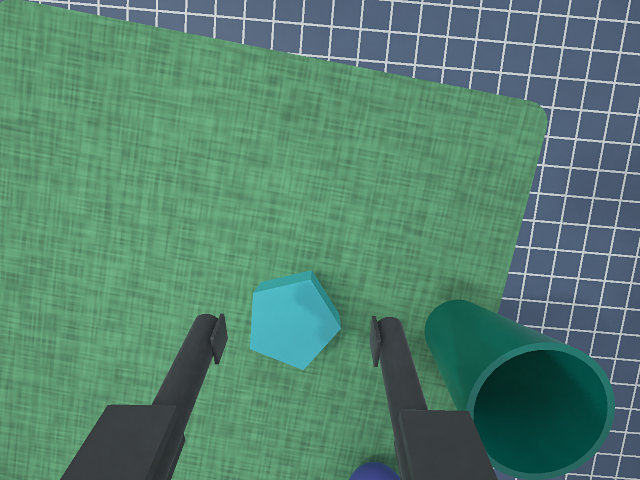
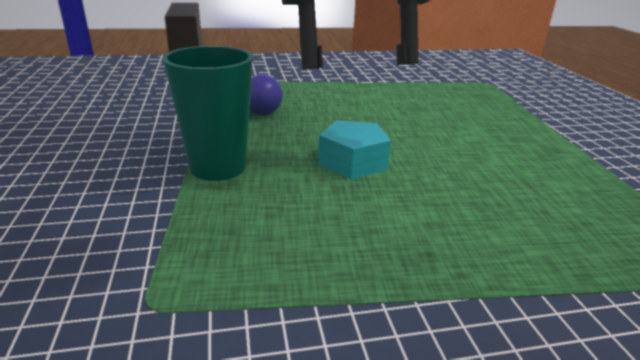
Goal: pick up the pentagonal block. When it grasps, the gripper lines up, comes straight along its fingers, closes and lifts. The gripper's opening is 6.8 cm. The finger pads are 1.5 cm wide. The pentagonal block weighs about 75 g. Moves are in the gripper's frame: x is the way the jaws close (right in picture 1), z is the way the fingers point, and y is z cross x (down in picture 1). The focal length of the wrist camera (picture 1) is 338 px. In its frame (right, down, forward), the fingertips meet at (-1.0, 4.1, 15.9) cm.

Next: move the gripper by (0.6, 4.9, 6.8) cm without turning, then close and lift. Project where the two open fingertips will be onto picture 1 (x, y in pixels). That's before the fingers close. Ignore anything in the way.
(266, 313) and (361, 315)

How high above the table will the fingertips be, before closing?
1.9 cm

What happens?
A finger hits the pentagonal block on the way in.

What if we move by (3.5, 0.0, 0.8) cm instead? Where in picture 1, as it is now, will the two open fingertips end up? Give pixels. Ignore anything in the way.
(301, 316) and (439, 318)

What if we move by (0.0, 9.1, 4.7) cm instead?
(257, 378) and (352, 380)
